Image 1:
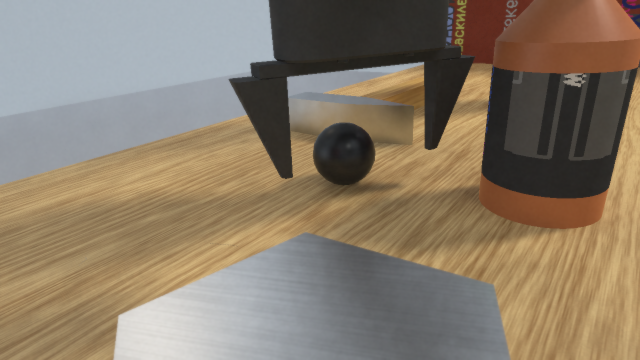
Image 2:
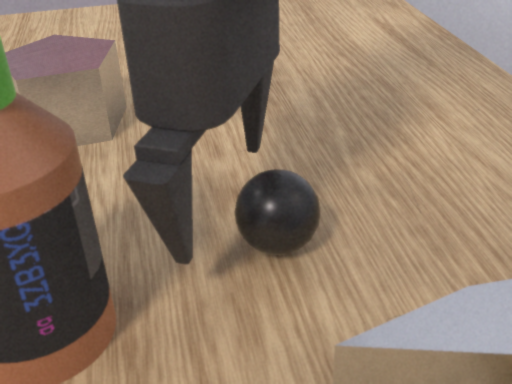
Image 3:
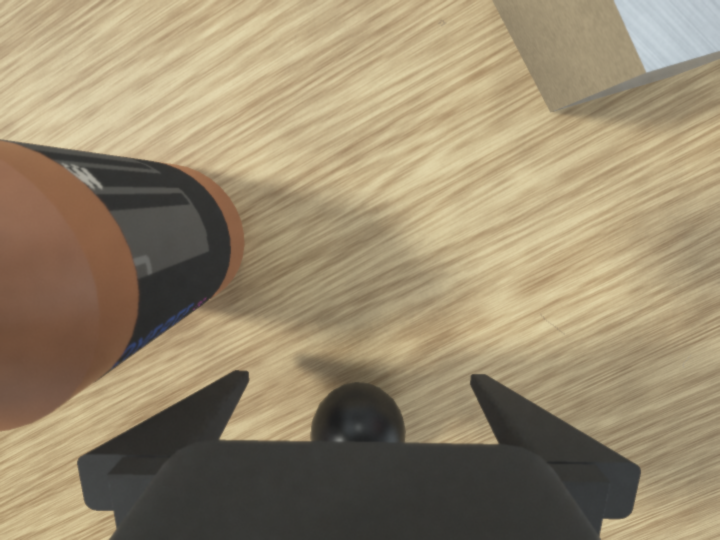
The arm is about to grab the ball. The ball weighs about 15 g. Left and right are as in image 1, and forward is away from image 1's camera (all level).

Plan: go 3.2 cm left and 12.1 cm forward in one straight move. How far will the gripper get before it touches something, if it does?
About 8.0 cm
